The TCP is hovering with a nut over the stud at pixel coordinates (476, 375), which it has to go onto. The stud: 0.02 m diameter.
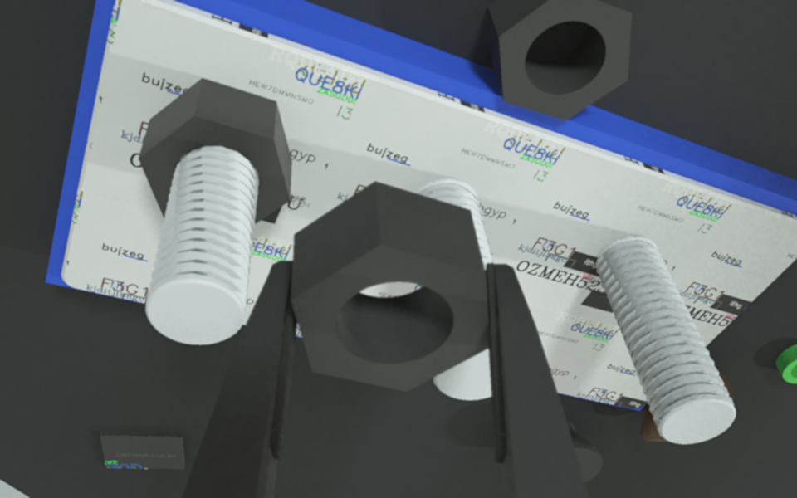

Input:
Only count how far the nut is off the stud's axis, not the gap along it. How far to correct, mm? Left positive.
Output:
-14.2 mm

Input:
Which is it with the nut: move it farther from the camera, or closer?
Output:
Move it farther from the camera, 41.9 mm.

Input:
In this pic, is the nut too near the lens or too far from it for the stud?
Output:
Too near

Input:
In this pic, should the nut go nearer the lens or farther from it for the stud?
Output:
Farther
